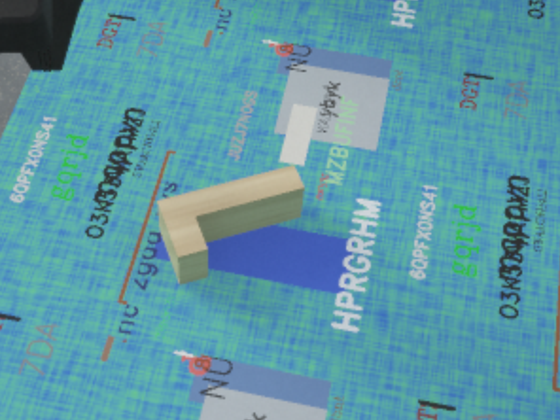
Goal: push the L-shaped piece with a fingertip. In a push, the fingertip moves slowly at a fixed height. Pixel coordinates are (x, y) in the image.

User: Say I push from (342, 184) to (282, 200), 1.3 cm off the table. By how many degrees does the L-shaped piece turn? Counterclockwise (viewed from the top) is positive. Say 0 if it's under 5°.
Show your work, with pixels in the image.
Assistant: In the image, it goes mostly left.
The center of mass is at (221, 218).
The push's line passes through the center of mass.
Pushing left, through the center of mass, slides it with almost no turn.
Answer: 0
